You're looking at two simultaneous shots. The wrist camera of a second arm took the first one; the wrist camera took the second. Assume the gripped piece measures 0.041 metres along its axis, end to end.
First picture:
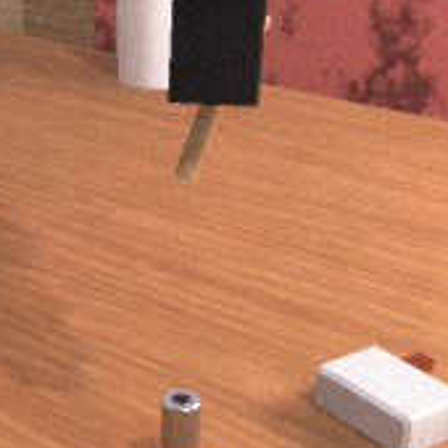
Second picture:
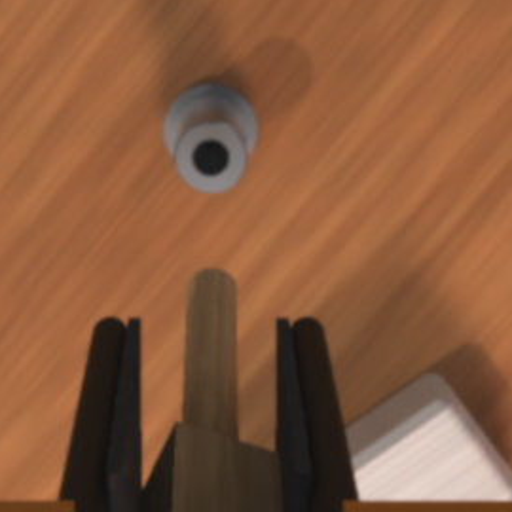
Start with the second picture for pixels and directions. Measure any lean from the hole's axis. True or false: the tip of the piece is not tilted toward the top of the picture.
False

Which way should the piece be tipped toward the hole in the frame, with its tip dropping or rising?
dropping
